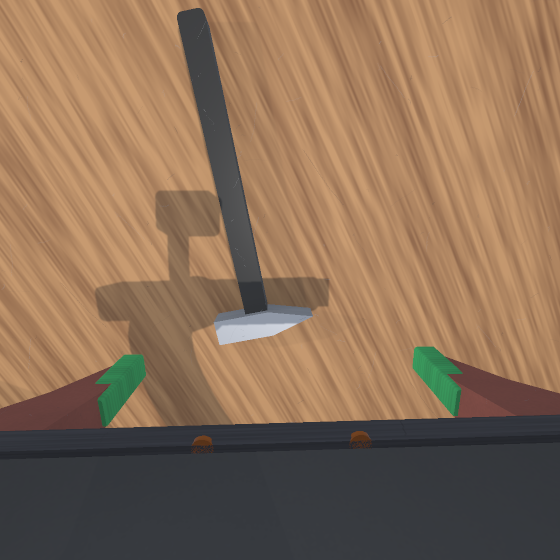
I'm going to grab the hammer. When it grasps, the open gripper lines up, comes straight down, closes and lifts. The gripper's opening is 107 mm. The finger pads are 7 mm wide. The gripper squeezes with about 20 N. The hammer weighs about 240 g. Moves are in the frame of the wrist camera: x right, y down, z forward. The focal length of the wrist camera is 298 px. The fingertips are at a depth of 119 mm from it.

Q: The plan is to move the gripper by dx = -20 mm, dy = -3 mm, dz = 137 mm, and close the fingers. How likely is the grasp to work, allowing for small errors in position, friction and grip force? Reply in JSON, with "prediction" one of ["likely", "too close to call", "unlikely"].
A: {"prediction": "too close to call"}

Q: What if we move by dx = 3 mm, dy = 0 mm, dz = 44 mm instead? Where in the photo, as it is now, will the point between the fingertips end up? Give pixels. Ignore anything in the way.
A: [285, 339]

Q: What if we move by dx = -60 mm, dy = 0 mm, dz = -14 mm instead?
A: [107, 372]

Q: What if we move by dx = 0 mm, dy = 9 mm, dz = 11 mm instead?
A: [279, 375]

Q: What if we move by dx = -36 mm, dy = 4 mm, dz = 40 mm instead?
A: [211, 349]

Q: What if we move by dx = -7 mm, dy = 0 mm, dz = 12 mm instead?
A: [262, 354]

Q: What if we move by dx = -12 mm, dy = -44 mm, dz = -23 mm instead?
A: [241, 246]

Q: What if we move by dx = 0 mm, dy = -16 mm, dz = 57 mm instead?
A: [279, 307]
